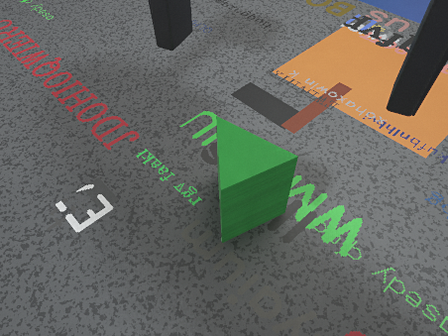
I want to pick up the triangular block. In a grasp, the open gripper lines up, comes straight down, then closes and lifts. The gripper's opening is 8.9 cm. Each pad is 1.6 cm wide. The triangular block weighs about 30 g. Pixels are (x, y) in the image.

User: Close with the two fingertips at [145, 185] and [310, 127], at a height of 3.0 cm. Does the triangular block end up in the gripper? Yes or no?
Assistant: Yes
